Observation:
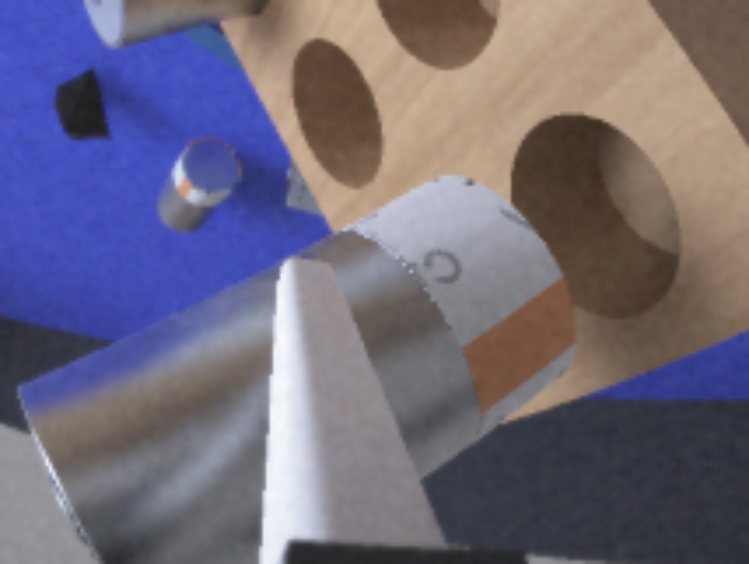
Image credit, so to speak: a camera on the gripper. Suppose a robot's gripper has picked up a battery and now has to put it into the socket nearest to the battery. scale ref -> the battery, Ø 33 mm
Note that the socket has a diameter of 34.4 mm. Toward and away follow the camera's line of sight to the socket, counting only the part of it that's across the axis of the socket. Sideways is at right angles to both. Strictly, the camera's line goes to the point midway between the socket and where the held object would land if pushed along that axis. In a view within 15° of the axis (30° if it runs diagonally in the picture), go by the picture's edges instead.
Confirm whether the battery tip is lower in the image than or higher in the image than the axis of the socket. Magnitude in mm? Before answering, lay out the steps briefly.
Tip at (490, 282), socket at (589, 219)
Gap along the axis ≈ 22.4 mm
Pushed straight in, it lands at (591, 221)
Its miss has a component of 2.2 px toward the bottom of the picture
Scale that way ≈ 6.34 px/mm
Offset = 2.2 / 6.34 = 0.3 mm
Answer: 0.3 mm lower

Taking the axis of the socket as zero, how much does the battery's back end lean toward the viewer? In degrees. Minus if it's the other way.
-5

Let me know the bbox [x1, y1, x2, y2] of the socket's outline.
[511, 114, 680, 318]

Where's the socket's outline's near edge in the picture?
(660, 173)

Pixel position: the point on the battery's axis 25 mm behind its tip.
(342, 375)

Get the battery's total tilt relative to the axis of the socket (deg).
6
